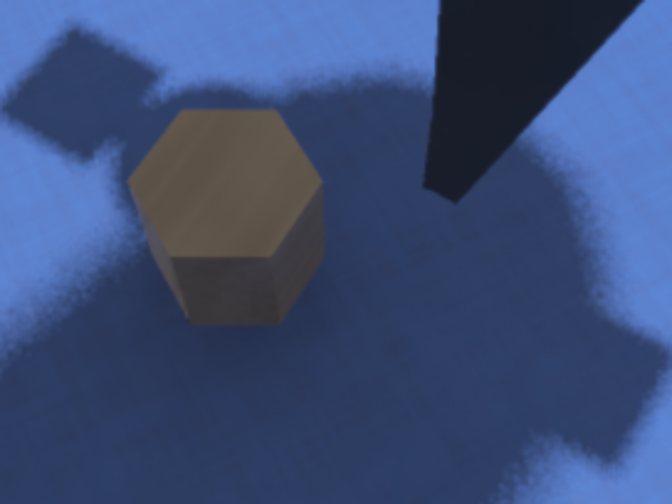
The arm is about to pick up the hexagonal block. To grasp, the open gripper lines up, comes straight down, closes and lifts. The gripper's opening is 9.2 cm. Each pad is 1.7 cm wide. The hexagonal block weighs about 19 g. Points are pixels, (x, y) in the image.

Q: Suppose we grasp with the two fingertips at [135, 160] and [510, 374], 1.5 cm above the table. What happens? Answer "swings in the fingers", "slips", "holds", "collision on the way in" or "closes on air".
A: holds
